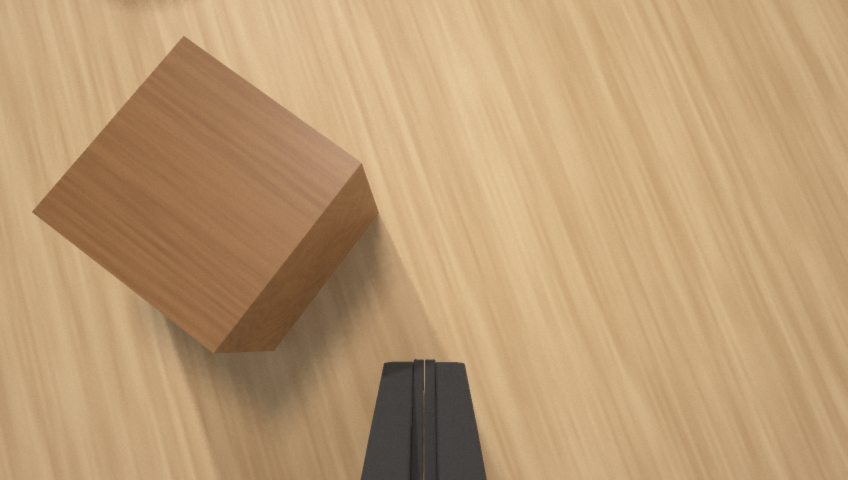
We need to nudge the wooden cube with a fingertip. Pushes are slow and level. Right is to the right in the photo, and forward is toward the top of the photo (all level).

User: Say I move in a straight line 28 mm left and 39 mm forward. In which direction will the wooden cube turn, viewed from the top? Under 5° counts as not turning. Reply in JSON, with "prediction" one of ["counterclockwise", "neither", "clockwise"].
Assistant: {"prediction": "counterclockwise"}

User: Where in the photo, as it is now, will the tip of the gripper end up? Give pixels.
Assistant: (287, 184)
